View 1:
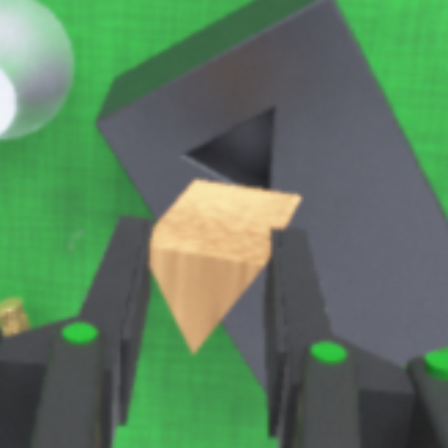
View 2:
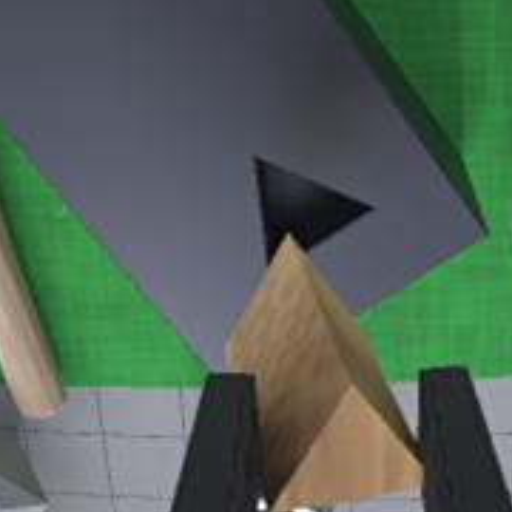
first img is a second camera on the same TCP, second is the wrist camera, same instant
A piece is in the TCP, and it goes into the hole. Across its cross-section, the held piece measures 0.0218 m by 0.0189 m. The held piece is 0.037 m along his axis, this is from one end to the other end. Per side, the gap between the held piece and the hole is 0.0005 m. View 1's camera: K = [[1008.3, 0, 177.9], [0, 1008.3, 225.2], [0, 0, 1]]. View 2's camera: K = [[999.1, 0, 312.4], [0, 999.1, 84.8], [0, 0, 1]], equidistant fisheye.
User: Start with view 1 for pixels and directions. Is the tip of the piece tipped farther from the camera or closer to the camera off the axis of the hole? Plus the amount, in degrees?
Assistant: 4° farther
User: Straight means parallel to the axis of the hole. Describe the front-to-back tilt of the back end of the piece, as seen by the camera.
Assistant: Leaning toward the camera
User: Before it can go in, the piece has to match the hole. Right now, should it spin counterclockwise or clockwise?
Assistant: counterclockwise
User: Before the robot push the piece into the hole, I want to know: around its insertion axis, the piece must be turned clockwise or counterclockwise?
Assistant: Counterclockwise
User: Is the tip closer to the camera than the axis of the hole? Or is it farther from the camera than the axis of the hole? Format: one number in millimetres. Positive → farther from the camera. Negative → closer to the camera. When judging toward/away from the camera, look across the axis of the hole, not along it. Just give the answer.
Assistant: 0.8
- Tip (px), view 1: [245, 217]
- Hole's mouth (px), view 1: [242, 156]
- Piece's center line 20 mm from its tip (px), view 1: [221, 252]
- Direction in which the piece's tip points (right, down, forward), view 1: [0.28, -0.34, 0.90]
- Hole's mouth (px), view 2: [300, 215]
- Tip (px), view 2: [291, 305]
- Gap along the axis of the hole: 33.6 mm
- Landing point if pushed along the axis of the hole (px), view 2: [296, 212]
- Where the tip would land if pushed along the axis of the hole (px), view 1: [244, 160]
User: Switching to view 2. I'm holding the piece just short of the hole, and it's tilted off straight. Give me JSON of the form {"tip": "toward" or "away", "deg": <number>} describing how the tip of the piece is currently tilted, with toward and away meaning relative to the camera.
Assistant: {"tip": "toward", "deg": 2}
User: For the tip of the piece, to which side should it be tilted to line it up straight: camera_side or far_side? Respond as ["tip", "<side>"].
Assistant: ["tip", "far_side"]
